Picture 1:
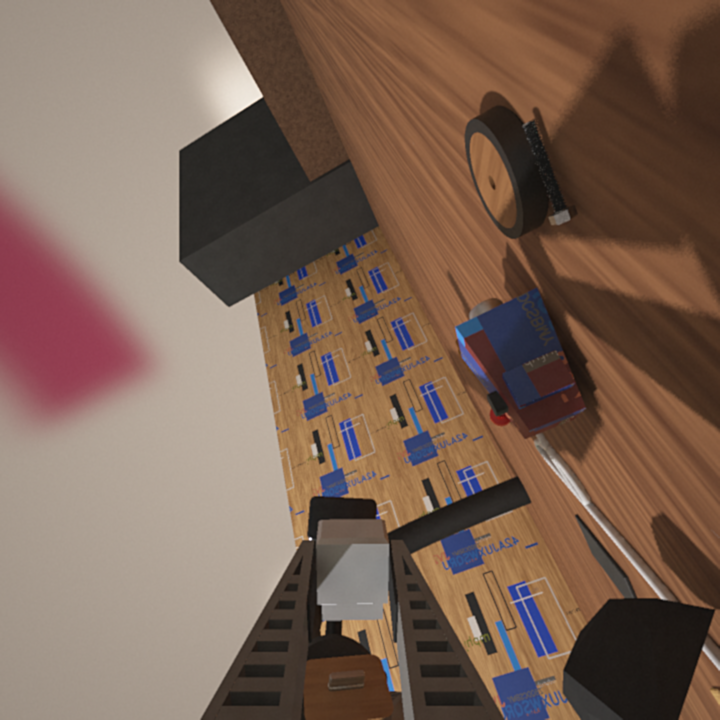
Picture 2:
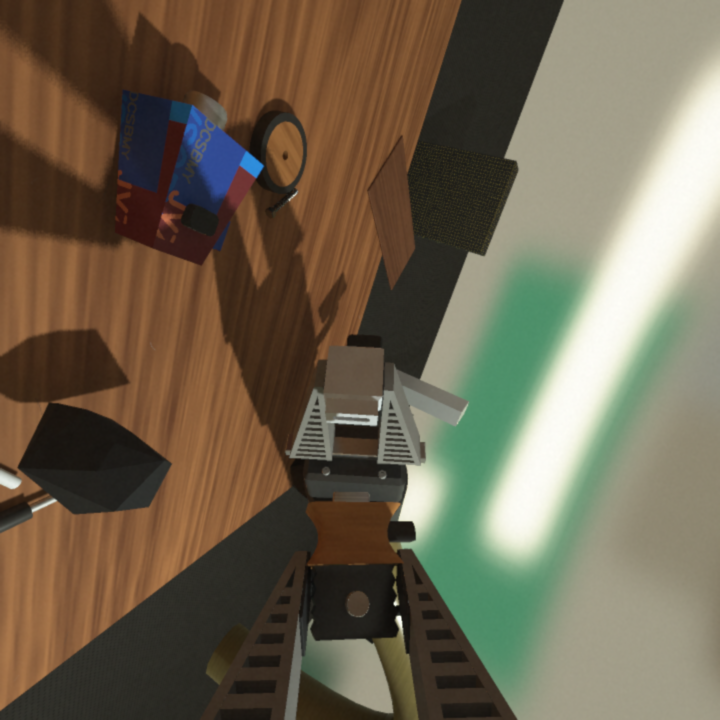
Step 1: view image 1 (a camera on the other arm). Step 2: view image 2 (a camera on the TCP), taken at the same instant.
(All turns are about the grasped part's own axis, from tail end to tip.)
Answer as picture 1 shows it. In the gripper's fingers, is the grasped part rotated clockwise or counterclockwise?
counterclockwise
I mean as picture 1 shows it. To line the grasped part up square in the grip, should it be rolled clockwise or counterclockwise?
clockwise
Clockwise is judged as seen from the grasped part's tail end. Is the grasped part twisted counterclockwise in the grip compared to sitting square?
no
